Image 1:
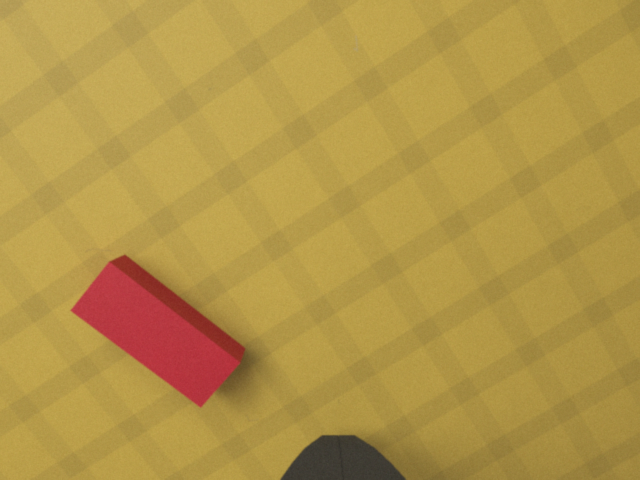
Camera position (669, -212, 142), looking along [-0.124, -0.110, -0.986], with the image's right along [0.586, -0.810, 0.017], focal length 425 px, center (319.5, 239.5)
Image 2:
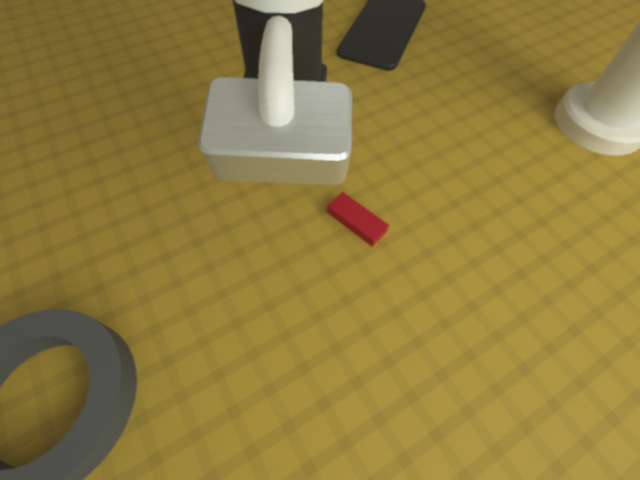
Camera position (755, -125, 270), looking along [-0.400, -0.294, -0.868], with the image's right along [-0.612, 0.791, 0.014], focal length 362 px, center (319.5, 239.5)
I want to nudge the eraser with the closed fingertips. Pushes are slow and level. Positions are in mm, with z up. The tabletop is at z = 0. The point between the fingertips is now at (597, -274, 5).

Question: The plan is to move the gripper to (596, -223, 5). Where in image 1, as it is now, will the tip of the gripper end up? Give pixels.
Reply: (216, 363)

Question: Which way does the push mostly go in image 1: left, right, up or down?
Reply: left

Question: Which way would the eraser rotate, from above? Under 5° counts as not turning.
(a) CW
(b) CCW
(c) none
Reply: c

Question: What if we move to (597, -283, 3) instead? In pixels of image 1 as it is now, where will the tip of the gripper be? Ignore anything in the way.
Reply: (356, 447)

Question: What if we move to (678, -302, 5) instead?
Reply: (545, 304)
